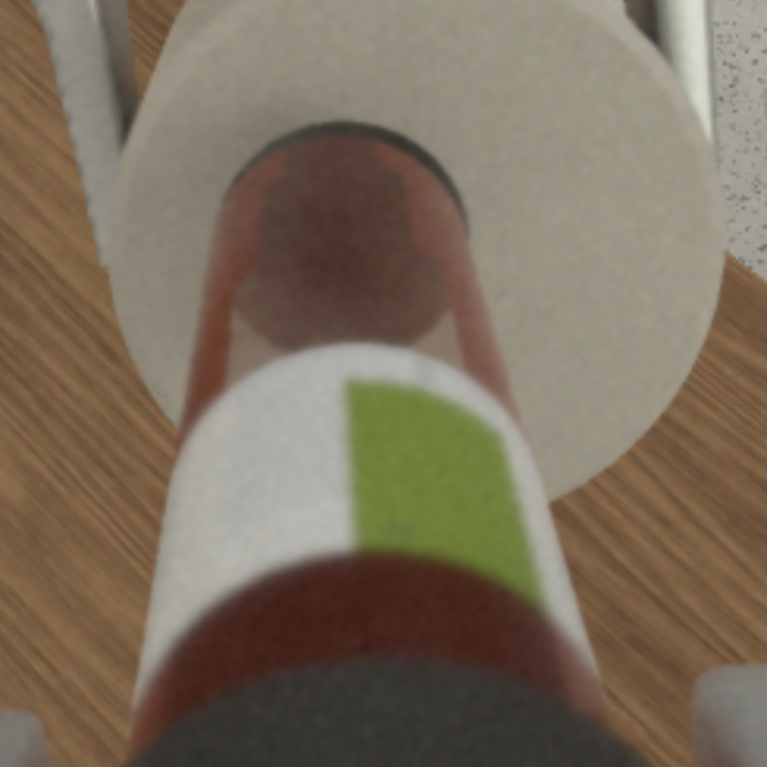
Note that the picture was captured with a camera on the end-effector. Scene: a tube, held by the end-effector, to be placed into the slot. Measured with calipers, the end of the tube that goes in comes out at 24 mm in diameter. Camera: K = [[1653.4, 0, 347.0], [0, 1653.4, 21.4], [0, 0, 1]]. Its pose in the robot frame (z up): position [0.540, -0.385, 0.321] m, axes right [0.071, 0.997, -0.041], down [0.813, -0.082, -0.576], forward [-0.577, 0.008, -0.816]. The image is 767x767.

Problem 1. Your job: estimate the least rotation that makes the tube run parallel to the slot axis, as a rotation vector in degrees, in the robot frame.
[0, 0, 0]

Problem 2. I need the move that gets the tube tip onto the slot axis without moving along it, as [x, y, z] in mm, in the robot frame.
[1.9, 0.4, -2.0]

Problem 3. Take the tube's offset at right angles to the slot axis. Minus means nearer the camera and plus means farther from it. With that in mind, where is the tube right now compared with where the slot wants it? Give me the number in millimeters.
-2.7 mm
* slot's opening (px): (342, 244)
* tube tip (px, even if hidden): (338, 257)
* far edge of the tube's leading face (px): (344, 365)
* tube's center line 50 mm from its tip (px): (355, 526)
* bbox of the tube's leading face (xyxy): [222, 146, 453, 365]
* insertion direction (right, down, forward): [-0.02, -0.20, 0.98]
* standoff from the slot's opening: 11.2 mm
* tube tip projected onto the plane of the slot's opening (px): (336, 218)
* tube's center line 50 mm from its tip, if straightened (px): (352, 525)
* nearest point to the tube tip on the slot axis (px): (345, 284)
